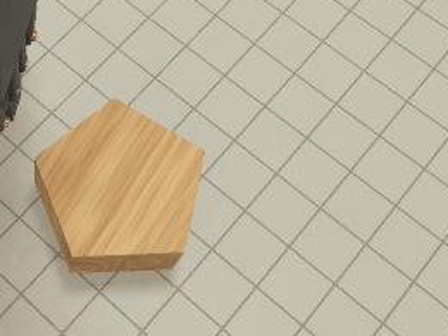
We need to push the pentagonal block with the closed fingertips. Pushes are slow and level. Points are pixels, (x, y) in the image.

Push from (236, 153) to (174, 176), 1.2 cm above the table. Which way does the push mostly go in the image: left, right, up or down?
left

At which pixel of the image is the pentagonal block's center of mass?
(118, 192)

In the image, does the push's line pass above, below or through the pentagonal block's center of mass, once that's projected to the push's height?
Through it

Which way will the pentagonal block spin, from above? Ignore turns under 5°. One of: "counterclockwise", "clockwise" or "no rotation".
no rotation
